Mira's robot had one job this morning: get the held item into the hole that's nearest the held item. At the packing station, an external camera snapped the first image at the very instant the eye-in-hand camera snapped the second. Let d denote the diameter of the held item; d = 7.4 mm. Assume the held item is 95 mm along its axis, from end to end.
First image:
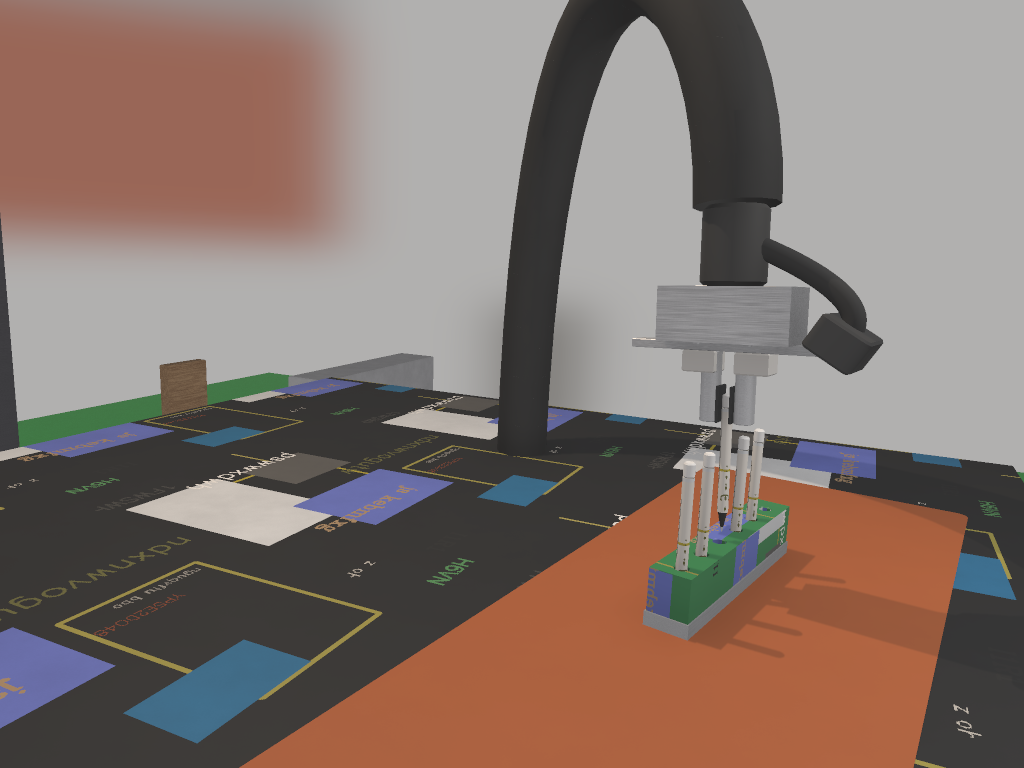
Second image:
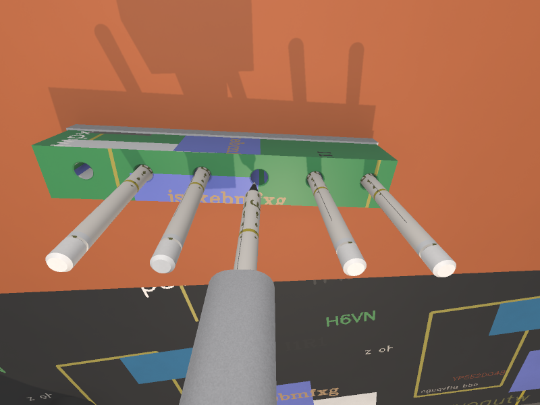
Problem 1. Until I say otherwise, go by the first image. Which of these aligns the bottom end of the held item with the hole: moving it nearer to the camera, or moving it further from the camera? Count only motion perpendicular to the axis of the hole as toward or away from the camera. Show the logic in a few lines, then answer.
The first image: leading end at (721, 531), hole at (719, 541)
The second image: leading end at (254, 182), hole at (259, 177)
Let g be the gap along the axis, d the offset away from the first image's camera, and s the offset to the right in the first image
s ≈ 0.9 mm
In the first image it looks 6.9 mm out along the axis: 0.94 g + 0.35 d = 6.9
In the second image it looks -2.5 mm across the axis (right is positive): -0.95 d - 0.3 s = -2.5
Solving: g = 6.5 mm, d = 2.3 mm
Answer: Nearer
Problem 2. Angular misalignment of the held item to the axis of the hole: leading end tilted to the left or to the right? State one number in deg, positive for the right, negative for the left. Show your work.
Leading end at (721, 531)
50 mm back along its center line: (724, 460)
If it were straight, that would be at (727, 461)
The difference has a component of 3.0 px to the left
At about 1.53 px/mm, that's 3.0 / 1.53 = 2.0 mm
Its rear end leans asin(2.0 / 50) = 2° that way, so its leading end points to the right
Answer: 2
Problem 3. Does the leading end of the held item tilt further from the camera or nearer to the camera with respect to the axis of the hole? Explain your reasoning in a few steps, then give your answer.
If it were straight, the held item would be seen about 70° from end-on
It's seen about 73° from end-on
Its rear end leans 73 - 70 = 3° further from the camera, so its leading end points nearer to the camera
Answer: Nearer
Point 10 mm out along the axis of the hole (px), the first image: (720, 527)
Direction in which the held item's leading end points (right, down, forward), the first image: [-0.01, 0.99, 0.12]
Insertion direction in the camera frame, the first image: [-0.04, 0.98, 0.18]
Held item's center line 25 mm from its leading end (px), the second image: (251, 210)
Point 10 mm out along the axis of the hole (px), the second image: (259, 185)
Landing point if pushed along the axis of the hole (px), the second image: (254, 177)
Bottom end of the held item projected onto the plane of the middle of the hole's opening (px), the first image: (720, 540)
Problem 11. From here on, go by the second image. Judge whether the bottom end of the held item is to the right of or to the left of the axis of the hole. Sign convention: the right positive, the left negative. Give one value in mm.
-2.5
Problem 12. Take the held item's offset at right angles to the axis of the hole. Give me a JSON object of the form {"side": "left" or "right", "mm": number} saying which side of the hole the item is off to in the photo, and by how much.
{"side": "left", "mm": 2.5}
